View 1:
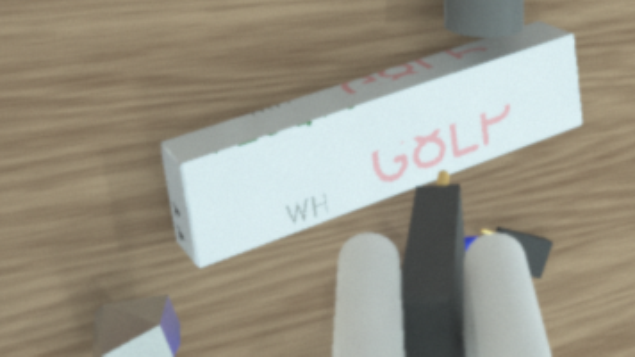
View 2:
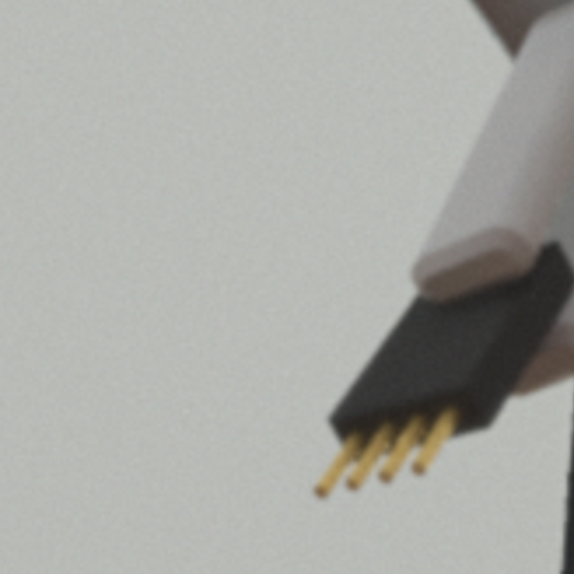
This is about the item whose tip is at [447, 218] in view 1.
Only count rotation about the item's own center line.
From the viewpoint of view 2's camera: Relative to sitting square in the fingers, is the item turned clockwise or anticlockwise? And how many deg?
5 degrees clockwise

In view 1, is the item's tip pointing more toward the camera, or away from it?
Away

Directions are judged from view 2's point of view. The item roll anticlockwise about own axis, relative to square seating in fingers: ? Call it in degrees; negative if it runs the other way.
-5

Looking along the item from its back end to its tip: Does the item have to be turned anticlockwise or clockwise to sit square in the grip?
Clockwise
